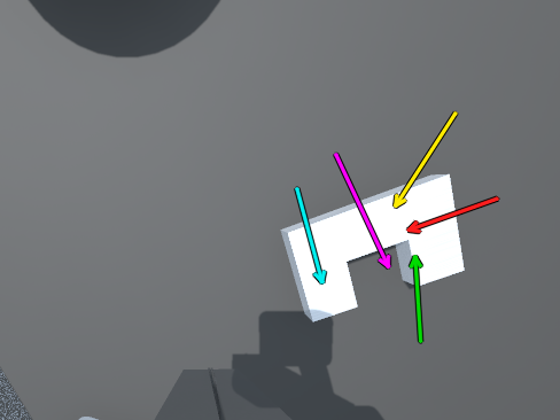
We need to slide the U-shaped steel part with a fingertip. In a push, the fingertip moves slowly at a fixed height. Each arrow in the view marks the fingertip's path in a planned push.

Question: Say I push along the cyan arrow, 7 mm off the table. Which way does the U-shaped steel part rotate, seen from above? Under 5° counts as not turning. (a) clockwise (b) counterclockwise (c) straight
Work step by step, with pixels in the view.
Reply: The push goes from [297, 188] to [322, 281].
In the view, it goes mostly down.
The center of mass is at [369, 244].
The push's line passes left of the center of mass.
Pushing down, left of the center of mass, turns it counterclockwise.
Answer: b
